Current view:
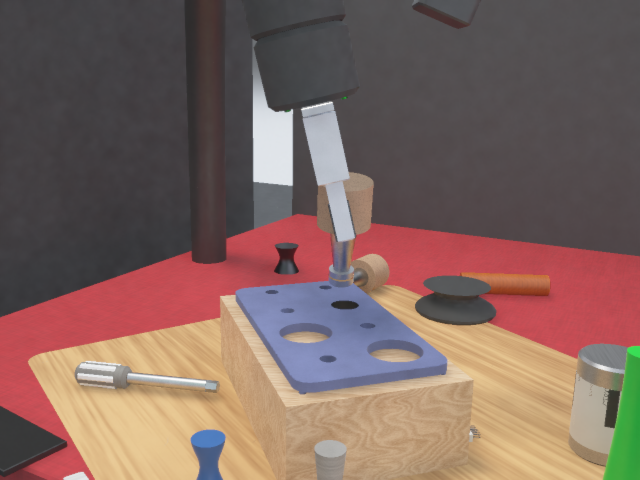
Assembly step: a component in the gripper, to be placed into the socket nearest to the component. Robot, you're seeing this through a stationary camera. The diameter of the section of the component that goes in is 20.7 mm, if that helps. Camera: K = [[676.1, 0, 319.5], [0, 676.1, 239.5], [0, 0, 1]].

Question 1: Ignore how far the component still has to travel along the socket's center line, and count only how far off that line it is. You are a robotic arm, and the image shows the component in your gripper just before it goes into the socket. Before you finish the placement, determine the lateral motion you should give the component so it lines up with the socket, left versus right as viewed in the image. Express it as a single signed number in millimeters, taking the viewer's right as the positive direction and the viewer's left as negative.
+3.8 mm
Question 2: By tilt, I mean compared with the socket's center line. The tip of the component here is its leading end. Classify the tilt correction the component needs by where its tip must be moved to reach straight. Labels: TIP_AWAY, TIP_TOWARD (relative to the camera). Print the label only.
TIP_TOWARD
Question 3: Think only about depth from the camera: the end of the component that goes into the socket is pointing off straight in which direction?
Away from the camera
